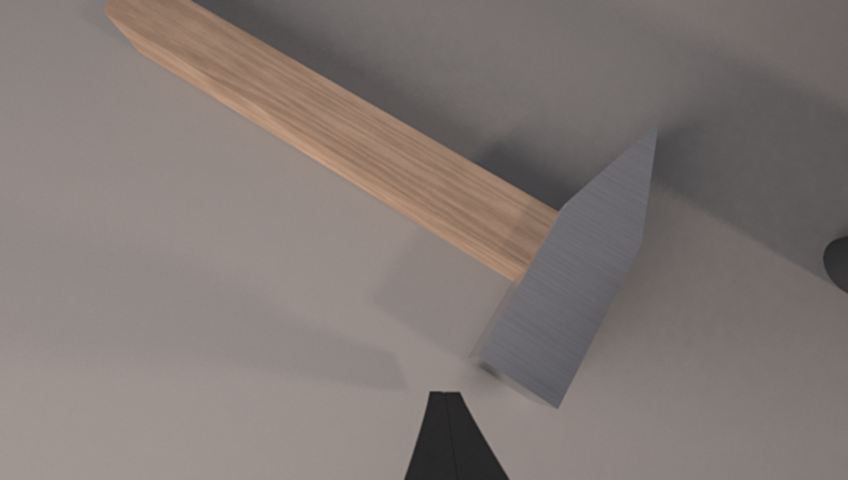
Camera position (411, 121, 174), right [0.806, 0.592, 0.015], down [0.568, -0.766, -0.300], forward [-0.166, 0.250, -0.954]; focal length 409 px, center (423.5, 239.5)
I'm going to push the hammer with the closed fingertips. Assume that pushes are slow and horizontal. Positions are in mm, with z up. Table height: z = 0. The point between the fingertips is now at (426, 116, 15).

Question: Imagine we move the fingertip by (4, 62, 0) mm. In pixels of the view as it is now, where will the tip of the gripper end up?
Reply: (543, 276)

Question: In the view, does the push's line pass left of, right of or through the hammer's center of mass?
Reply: Right of it

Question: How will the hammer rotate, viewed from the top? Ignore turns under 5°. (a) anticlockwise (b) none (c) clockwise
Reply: a

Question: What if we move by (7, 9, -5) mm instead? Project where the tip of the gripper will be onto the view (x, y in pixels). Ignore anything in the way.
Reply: (470, 395)

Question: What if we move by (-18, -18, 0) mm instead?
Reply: (373, 416)
